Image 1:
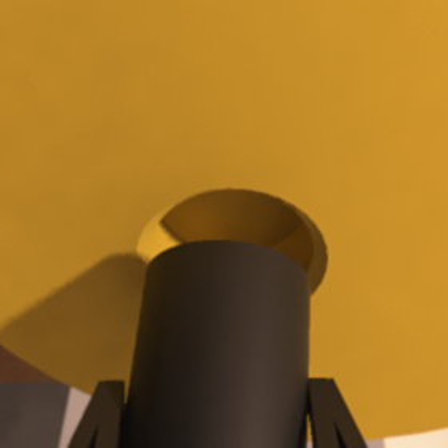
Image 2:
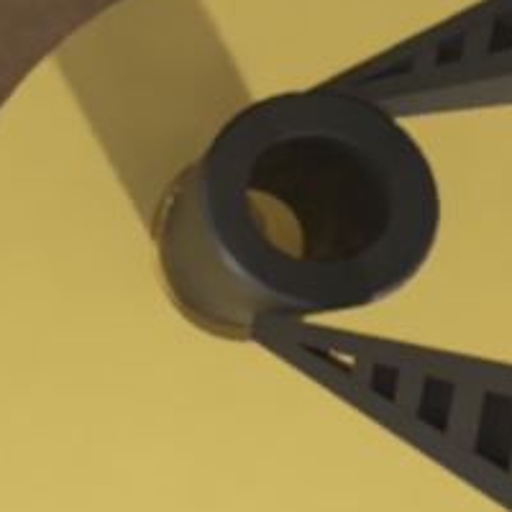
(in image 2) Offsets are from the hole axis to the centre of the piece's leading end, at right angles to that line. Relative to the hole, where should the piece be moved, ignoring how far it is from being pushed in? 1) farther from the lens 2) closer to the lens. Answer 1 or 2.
1
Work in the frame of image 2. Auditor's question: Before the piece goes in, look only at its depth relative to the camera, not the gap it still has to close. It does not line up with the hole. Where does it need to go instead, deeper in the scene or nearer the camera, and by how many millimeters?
Deeper in the scene, 0.6 mm
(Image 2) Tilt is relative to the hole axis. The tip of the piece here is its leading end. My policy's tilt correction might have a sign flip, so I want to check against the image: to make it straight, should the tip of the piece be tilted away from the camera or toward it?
The tip should be tilted toward the camera.
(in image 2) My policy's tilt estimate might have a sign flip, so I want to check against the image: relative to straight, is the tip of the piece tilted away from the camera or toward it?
The tip is tilted away from the camera.
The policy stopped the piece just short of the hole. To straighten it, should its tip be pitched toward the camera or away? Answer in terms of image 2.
Its tip should be pitched toward the camera.
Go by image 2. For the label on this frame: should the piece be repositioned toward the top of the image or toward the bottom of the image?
Bottom
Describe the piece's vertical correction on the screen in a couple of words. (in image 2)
Move it down
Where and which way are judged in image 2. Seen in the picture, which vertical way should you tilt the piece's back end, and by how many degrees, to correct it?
Down, 8°
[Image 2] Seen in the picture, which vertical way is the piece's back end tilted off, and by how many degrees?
Up, 8°
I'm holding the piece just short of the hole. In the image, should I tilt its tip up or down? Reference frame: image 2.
Up
